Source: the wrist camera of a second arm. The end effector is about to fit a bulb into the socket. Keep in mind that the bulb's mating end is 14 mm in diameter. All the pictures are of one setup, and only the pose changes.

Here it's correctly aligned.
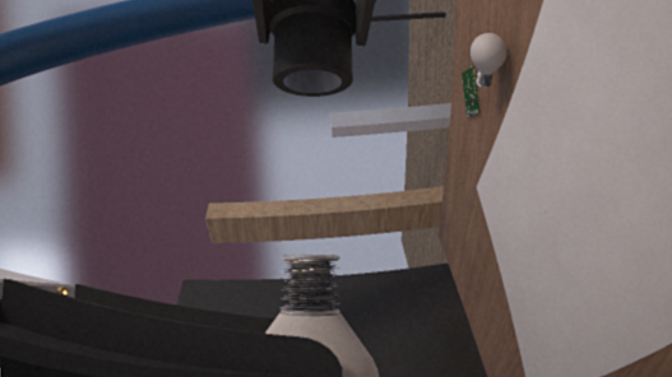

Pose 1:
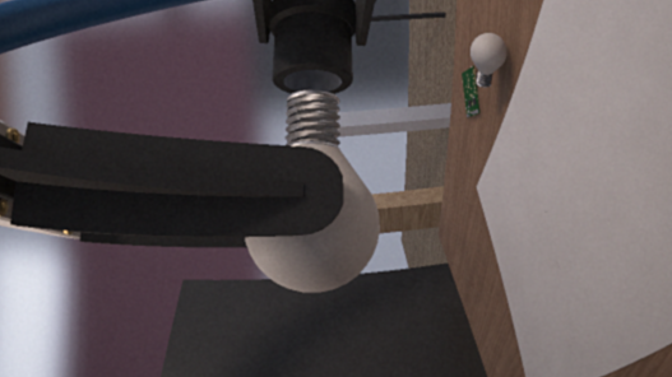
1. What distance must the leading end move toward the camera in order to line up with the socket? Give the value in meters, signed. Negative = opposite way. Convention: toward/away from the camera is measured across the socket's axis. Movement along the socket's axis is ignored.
0.000

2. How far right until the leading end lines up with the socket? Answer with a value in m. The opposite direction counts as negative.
0.000

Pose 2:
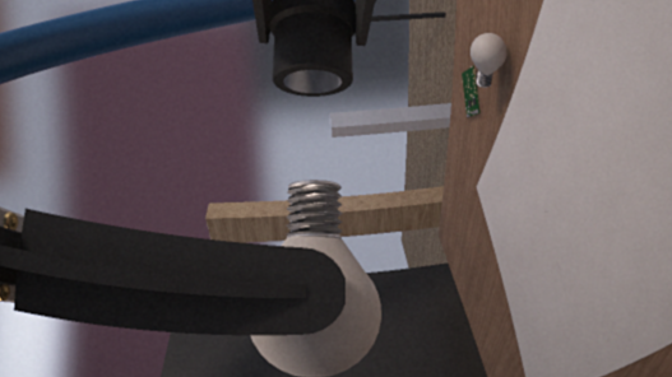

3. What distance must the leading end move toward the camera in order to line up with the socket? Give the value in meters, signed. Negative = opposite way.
0.005

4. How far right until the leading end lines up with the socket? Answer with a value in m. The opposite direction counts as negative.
-0.001

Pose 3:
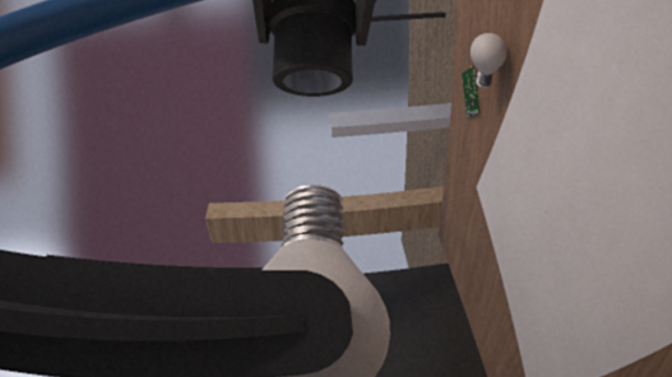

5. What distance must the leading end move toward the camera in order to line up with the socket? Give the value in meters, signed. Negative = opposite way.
-0.002

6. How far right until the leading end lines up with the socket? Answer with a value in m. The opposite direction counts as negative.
-0.001
